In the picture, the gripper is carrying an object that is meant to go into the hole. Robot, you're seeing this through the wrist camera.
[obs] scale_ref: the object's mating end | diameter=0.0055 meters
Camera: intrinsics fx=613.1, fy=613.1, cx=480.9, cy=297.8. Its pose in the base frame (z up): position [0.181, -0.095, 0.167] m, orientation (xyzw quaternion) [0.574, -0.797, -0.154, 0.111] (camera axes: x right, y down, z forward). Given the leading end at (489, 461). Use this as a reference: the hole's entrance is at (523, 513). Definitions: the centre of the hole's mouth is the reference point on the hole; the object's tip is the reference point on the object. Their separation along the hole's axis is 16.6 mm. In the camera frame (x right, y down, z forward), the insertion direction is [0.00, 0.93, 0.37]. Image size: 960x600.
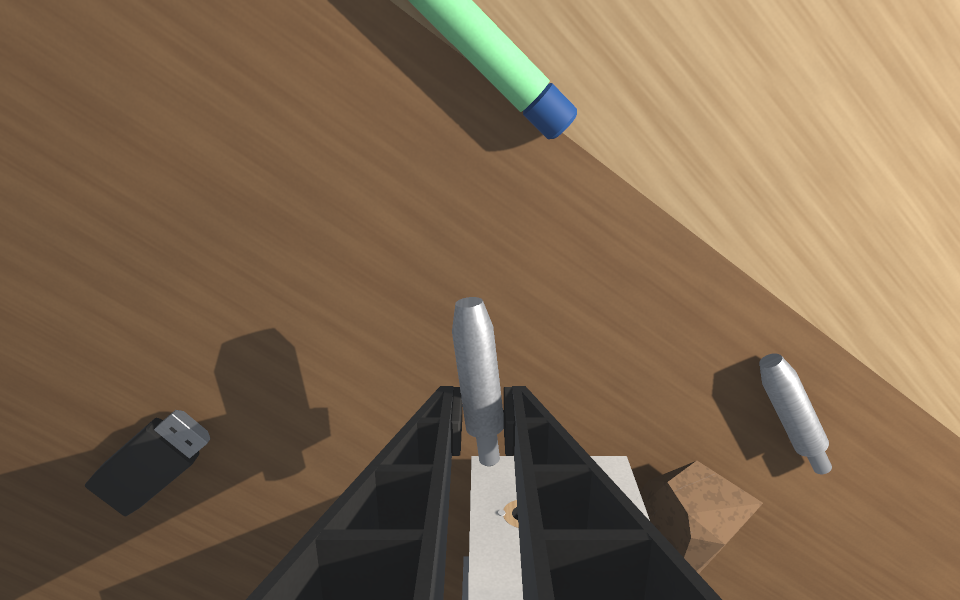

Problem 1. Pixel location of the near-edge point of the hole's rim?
(523, 521)

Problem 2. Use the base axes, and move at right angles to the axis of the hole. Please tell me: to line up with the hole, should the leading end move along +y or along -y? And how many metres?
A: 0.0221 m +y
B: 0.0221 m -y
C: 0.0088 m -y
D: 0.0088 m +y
C

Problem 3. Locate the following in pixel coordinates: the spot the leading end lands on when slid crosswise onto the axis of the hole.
(525, 463)

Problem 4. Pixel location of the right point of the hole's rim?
(534, 514)

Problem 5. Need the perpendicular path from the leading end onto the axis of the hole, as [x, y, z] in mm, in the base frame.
[-2.9, -8.8, 0.6]

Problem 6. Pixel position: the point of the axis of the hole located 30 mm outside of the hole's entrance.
(526, 419)

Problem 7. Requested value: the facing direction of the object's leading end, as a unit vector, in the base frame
[-0.98, 0.21, 0.00]

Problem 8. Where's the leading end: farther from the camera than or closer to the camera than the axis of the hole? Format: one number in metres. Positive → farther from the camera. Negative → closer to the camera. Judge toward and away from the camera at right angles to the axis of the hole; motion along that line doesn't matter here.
0.0001

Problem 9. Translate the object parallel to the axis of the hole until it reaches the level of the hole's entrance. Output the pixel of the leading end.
(489, 512)

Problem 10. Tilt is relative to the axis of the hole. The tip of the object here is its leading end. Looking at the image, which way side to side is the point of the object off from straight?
Right

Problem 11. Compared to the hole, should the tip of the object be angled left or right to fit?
Left.

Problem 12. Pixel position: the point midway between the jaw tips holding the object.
(482, 402)

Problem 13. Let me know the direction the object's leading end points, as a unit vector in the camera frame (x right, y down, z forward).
[0.11, 0.92, 0.37]
